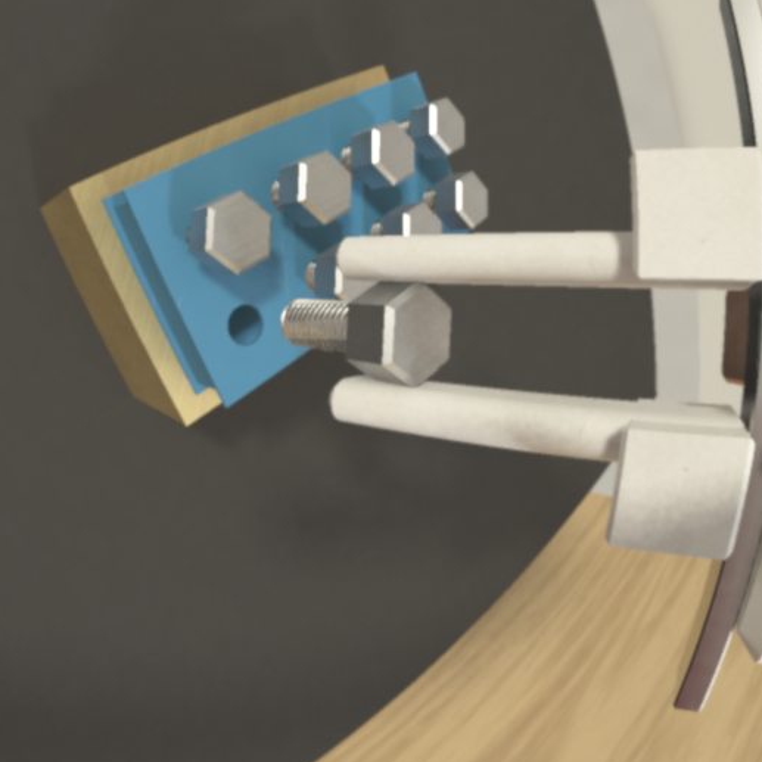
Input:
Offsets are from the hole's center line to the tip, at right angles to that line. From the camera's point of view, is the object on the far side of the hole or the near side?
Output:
The near side
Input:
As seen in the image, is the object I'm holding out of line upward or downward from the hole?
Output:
upward
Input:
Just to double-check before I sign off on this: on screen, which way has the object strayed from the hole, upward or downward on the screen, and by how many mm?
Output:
Upward, 2.5 mm
